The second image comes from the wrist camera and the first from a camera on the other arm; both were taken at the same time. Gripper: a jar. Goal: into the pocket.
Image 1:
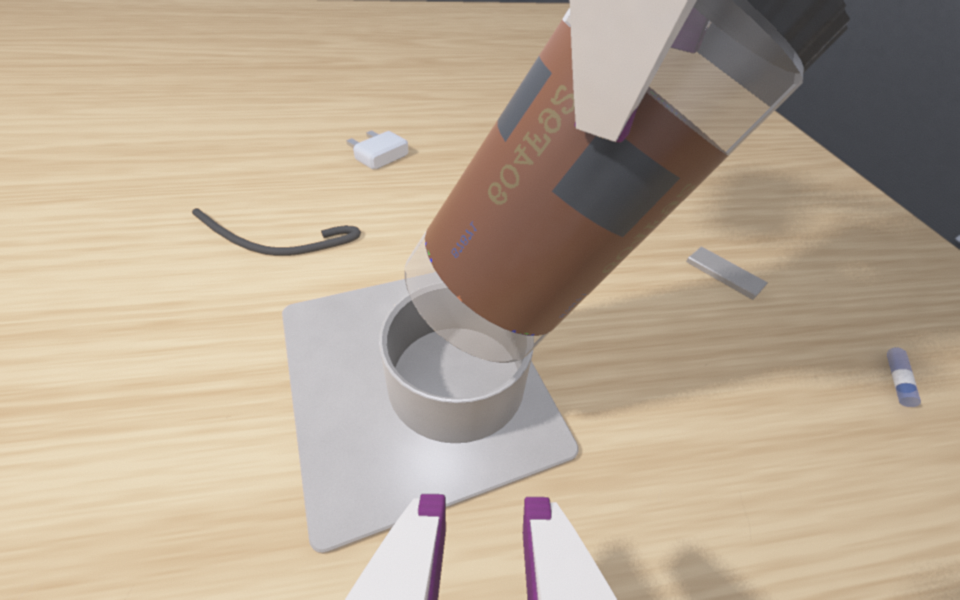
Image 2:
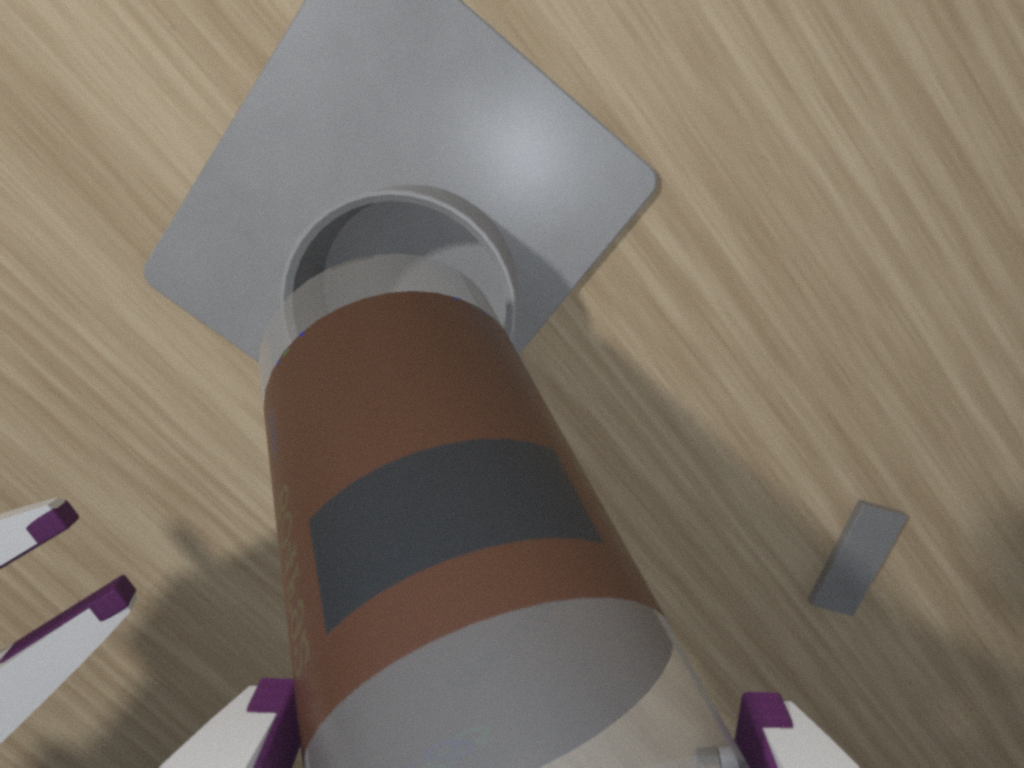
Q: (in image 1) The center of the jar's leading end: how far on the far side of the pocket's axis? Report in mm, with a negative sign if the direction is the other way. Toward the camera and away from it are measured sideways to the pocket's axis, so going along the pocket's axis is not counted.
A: -3
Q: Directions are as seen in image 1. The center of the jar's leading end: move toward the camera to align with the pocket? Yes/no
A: No
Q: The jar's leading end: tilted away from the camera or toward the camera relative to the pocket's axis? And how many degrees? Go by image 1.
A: 7.5° toward
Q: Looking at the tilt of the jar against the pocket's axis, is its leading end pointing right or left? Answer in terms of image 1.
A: Left
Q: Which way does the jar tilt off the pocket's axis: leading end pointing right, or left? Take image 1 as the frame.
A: Left
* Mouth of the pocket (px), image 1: (457, 334)
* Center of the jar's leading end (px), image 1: (471, 302)
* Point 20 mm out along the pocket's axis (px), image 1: (458, 305)
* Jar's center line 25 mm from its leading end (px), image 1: (503, 262)
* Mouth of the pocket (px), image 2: (397, 313)
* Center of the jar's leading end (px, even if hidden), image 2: (383, 355)
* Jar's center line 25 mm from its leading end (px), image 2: (403, 414)
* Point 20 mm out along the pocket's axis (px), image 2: (384, 328)
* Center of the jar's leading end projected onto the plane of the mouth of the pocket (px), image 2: (400, 333)
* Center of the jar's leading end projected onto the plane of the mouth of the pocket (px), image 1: (469, 339)
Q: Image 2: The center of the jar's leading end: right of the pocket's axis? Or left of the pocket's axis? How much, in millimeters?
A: 0 mm
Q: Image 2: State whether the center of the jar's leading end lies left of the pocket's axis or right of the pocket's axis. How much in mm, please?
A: 0 mm
